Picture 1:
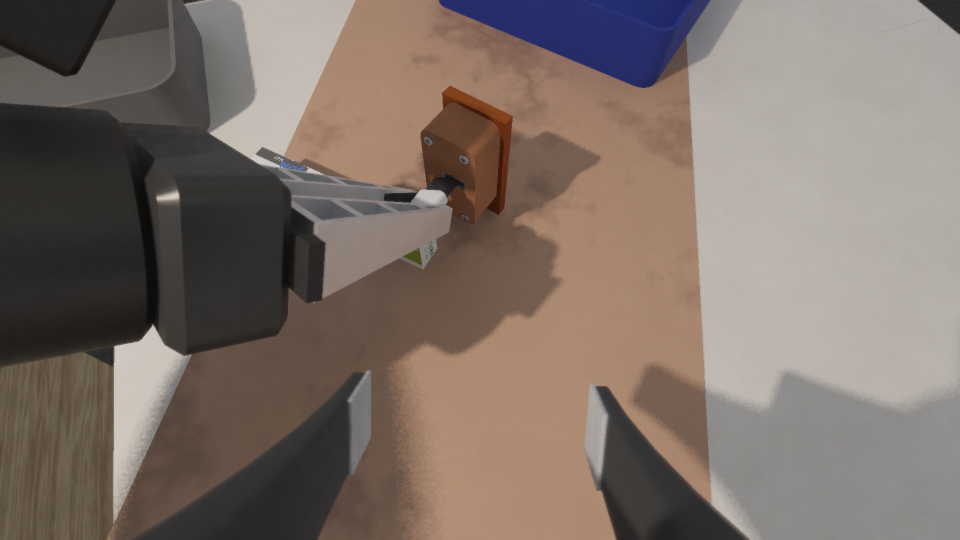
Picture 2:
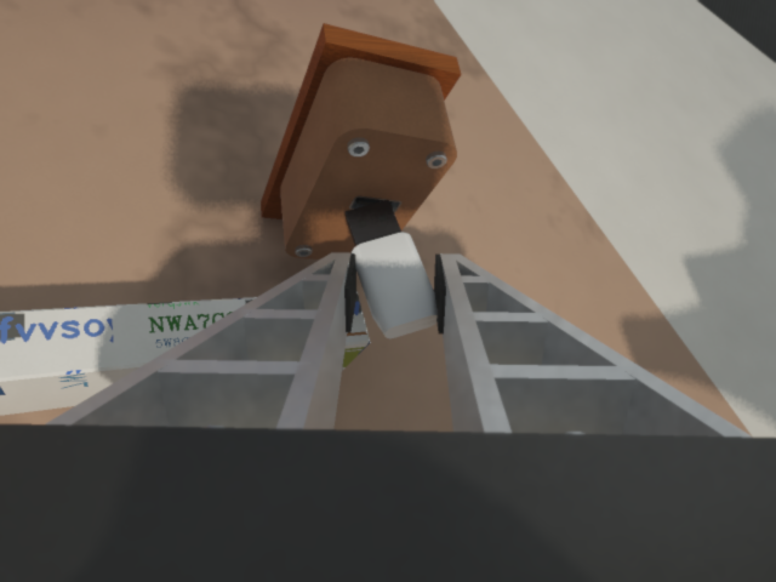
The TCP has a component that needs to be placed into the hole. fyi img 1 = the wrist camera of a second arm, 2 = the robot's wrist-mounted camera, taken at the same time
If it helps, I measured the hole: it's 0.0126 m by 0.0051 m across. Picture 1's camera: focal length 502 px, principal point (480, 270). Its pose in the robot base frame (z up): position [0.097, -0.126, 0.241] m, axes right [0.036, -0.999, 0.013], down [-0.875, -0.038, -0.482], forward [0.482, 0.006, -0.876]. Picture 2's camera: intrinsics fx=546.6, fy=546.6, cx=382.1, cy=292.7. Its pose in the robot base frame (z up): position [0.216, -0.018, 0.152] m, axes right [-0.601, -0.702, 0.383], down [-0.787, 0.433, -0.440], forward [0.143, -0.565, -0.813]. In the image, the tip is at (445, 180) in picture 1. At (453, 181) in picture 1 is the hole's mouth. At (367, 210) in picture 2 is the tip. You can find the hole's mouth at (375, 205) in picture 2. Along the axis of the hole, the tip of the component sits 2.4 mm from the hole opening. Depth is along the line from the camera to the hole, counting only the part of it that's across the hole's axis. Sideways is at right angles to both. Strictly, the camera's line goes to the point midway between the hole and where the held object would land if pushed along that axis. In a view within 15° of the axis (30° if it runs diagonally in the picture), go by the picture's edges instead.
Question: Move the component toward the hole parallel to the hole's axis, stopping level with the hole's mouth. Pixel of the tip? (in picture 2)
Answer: (365, 202)
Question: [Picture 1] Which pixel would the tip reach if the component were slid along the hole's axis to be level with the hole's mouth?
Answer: (448, 177)
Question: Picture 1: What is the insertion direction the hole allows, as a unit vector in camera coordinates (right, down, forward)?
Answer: [0.55, -0.73, 0.41]
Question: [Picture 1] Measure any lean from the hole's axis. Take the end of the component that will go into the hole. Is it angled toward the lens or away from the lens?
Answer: Away from the lens
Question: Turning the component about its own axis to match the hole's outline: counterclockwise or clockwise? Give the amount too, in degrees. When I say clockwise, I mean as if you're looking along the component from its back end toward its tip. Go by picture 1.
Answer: clockwise, 24 degrees
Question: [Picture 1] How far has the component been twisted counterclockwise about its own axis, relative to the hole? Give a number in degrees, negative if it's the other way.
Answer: 24
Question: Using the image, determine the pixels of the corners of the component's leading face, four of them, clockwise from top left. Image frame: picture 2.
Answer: (344, 210), (388, 198), (389, 209), (346, 221)
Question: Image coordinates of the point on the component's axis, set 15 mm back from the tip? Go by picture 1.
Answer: (430, 199)
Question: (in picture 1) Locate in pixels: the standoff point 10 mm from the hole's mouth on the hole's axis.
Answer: (442, 194)
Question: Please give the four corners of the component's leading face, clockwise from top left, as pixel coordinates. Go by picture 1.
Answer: (434, 176), (454, 177), (457, 184), (437, 183)
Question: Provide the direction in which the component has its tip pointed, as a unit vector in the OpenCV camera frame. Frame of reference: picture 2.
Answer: [-0.30, -0.83, 0.47]
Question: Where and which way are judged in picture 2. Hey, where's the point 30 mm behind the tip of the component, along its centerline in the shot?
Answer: (403, 305)
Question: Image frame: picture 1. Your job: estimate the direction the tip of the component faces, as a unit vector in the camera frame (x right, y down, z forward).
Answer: [0.44, -0.71, 0.55]
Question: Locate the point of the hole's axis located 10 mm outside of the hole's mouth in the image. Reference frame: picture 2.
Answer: (380, 236)
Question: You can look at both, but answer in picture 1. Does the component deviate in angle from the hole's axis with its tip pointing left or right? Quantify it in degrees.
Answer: left, 3 degrees
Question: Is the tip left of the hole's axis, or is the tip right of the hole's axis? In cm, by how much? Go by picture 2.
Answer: left, 0.25 cm
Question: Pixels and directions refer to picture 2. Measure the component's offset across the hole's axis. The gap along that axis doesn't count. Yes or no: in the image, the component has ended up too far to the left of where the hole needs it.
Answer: Yes
